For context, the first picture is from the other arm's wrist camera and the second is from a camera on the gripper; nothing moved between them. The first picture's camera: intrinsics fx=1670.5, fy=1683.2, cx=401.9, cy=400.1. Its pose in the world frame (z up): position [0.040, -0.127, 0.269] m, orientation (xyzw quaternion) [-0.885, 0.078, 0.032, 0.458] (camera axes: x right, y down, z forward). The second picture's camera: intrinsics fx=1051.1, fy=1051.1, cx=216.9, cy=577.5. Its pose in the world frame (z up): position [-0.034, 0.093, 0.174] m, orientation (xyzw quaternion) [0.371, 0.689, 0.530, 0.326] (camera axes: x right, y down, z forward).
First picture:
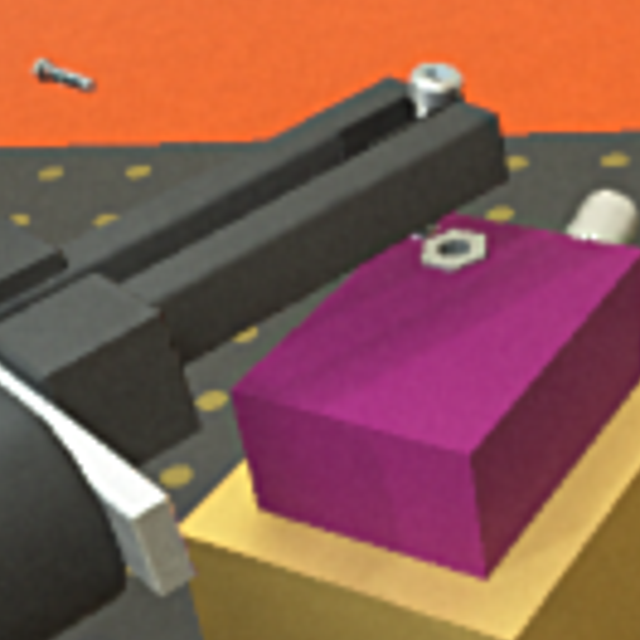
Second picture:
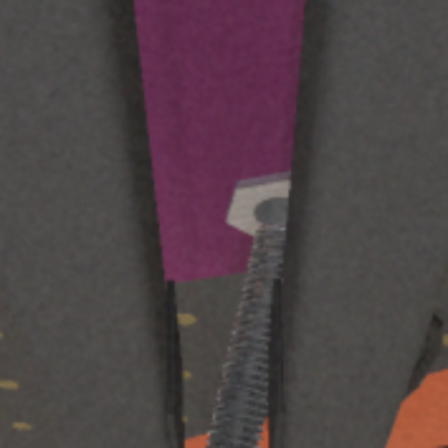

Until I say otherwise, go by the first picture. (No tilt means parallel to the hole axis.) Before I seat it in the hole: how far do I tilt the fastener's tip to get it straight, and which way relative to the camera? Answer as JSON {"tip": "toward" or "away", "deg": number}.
{"tip": "toward", "deg": 4}

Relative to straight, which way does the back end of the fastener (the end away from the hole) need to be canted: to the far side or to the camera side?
Far side
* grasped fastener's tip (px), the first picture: [421, 230]
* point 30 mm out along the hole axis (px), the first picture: [436, 106]
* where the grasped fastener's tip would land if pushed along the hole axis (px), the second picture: [284, 177]
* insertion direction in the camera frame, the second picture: [0.06, -0.97, 0.22]

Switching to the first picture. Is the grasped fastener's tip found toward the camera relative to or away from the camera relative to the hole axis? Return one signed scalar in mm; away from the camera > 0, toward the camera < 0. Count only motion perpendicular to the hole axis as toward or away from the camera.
-4.0
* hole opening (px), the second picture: [281, 213]

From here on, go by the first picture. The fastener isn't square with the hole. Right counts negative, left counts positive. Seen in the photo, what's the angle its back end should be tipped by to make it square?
12°

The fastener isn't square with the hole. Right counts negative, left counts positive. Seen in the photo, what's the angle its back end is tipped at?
-12°
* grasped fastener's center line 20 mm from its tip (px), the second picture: [240, 410]

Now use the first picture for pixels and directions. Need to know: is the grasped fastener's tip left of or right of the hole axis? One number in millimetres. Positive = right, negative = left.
-5.7

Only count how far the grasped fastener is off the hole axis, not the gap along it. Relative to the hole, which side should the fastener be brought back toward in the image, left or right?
Right
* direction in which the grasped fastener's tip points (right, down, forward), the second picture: [0.23, -0.97, 0.09]
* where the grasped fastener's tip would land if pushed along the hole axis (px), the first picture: [426, 262]
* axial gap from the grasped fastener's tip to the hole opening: 7.2 mm
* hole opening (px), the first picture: [454, 248]
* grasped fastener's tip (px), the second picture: [281, 236]
